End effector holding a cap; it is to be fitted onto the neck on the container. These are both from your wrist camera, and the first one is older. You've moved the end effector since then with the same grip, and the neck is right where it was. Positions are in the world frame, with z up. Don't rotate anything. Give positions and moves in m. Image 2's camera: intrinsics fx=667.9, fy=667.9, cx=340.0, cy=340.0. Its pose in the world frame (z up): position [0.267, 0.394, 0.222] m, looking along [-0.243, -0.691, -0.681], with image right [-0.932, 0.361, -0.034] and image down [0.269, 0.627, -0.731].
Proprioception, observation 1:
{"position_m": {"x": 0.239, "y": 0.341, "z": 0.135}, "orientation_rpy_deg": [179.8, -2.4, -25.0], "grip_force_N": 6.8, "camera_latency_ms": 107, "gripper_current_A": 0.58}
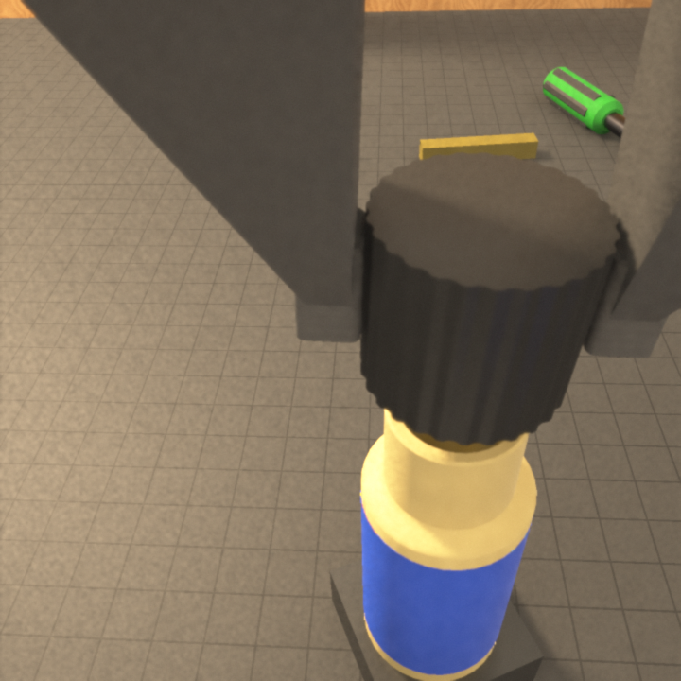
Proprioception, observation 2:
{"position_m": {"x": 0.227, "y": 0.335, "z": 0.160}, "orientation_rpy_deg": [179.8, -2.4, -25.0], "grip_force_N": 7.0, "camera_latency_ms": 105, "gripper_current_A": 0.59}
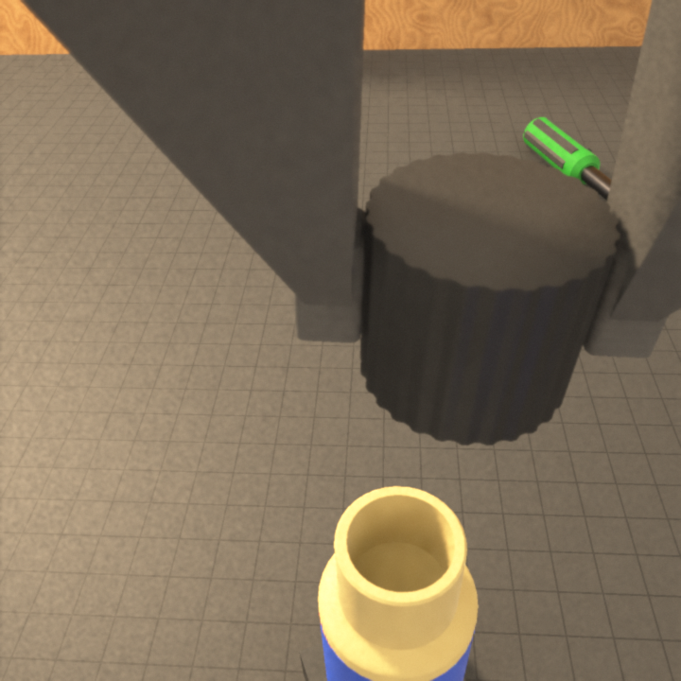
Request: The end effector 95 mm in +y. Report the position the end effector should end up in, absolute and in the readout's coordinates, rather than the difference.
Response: {"x": 0.227, "y": 0.430, "z": 0.160}
